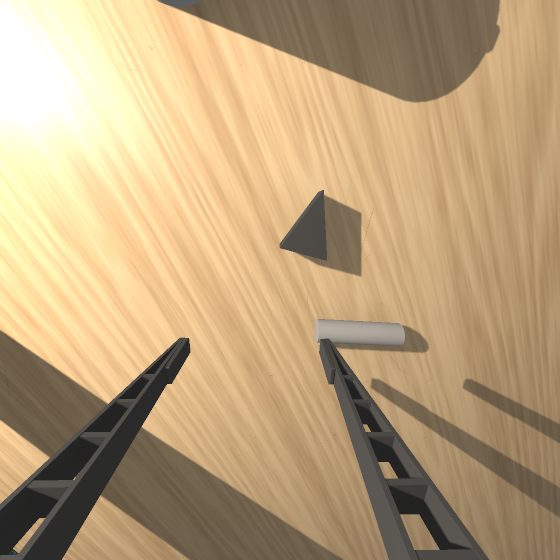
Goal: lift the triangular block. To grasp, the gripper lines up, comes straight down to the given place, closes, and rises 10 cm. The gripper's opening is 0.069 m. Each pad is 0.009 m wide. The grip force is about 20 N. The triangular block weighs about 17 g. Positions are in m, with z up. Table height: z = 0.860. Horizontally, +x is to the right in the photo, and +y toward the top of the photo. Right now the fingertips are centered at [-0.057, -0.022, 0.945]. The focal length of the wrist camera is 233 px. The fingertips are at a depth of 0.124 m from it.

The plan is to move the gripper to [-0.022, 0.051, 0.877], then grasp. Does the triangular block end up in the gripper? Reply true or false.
true

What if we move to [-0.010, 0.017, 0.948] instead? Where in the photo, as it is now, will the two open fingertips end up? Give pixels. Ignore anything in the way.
[278, 275] and [422, 277]

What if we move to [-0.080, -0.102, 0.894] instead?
[195, 394] and [277, 395]

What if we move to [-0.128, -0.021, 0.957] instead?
[31, 359] and [177, 360]

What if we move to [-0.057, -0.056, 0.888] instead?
[219, 342] and [304, 343]
